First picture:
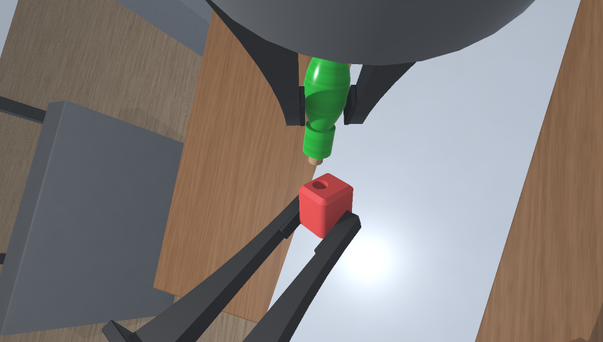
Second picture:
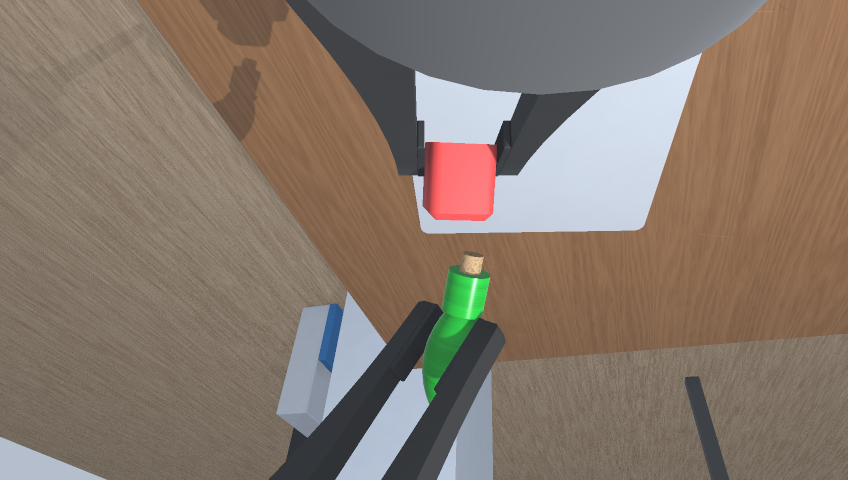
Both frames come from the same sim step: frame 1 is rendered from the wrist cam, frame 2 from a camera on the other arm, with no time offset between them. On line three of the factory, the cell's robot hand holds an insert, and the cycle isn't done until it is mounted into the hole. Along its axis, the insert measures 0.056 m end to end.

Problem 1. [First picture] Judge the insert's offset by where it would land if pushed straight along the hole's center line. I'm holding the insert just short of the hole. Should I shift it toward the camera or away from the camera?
I should shift it toward the camera.
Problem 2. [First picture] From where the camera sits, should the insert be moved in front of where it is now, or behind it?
in front
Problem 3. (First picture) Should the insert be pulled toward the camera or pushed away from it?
pulled
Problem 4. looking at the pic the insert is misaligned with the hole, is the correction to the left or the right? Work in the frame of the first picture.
to the right
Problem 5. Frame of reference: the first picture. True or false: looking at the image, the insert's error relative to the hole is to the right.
False
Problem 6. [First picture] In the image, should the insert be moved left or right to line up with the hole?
Right
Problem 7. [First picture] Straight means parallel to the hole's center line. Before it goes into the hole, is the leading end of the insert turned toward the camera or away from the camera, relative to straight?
away
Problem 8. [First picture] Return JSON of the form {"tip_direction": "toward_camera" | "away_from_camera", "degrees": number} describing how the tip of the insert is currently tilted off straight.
{"tip_direction": "away_from_camera", "degrees": 3}
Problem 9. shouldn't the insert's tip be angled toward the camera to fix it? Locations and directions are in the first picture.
yes
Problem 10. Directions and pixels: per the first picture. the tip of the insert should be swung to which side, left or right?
right
